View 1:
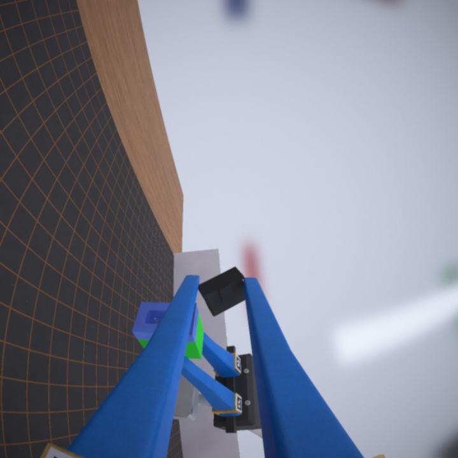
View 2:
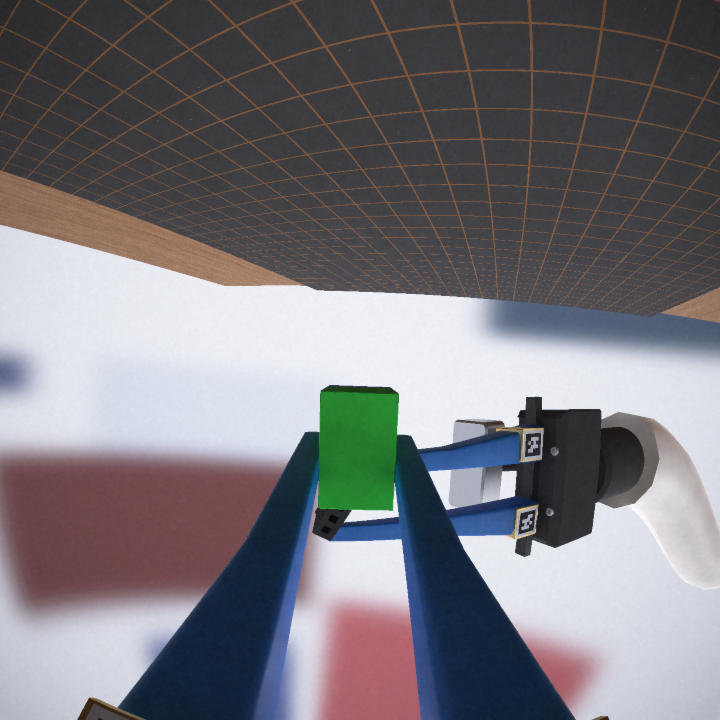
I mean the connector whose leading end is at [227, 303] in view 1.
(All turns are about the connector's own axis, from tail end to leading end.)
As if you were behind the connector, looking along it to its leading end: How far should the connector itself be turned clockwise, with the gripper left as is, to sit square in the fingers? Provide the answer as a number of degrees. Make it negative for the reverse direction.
+27
